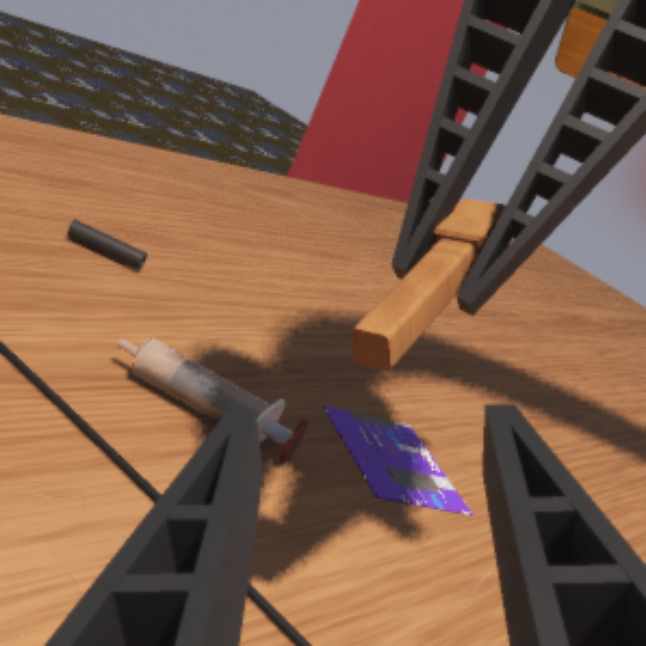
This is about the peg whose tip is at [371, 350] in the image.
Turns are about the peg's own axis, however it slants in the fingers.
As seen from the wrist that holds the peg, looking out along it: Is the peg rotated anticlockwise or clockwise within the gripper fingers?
clockwise
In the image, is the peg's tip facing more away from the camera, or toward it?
toward
